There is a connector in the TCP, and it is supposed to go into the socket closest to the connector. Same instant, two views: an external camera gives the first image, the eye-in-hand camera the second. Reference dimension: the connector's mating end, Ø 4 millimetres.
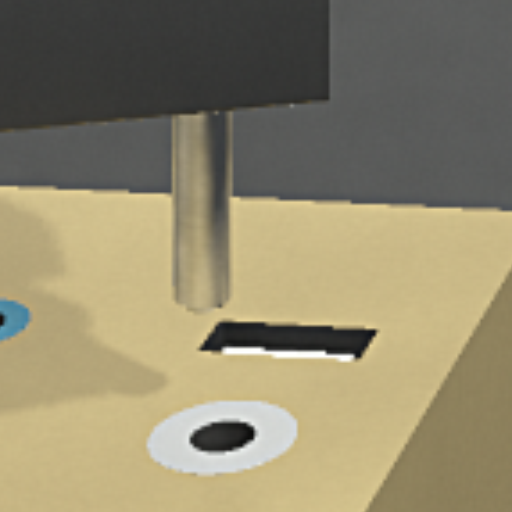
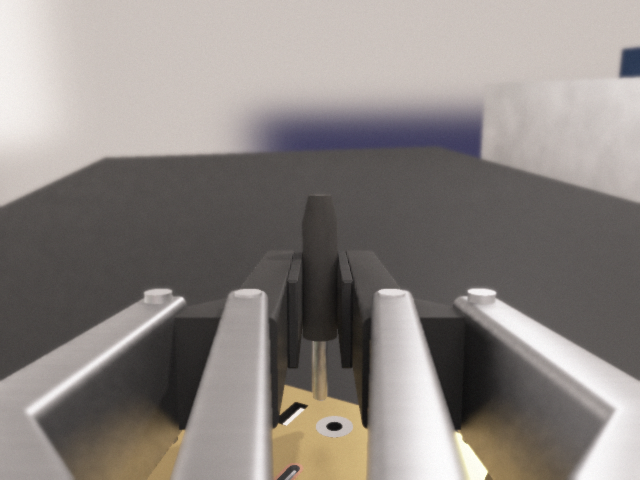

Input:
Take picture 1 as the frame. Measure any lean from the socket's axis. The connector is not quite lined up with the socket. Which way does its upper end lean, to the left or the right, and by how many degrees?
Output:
To the right, 6°
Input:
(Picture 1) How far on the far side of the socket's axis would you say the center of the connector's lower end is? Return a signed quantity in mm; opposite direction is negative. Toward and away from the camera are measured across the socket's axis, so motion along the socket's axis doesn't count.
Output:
+3.8
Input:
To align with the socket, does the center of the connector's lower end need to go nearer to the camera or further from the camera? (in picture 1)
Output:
nearer
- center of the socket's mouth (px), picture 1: (222, 437)
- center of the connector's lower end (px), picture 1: (202, 303)
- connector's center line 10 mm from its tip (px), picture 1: (201, 172)
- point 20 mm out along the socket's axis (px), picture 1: (190, 176)
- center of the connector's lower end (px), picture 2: (320, 399)
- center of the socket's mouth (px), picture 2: (334, 426)
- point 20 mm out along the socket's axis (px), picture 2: (333, 360)
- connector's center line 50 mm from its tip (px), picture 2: (320, 218)
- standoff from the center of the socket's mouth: 8.5 mm
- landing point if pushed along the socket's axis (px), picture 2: (320, 426)
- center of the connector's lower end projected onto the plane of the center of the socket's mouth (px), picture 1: (215, 411)
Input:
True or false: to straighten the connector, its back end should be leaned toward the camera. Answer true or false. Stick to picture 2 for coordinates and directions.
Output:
true
